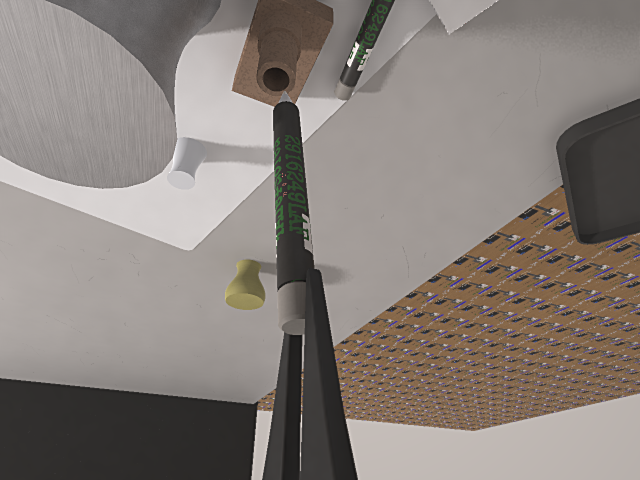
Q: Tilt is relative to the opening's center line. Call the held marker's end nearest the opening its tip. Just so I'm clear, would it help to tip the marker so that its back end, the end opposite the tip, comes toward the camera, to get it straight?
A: No
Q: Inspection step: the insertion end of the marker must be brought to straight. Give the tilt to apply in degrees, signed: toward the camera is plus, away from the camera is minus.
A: 4.6°
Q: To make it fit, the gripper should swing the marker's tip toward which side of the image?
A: Right
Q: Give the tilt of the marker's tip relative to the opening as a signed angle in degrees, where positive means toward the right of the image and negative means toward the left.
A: -4.4°
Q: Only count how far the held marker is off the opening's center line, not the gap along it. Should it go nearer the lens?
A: No
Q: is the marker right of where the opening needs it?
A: yes
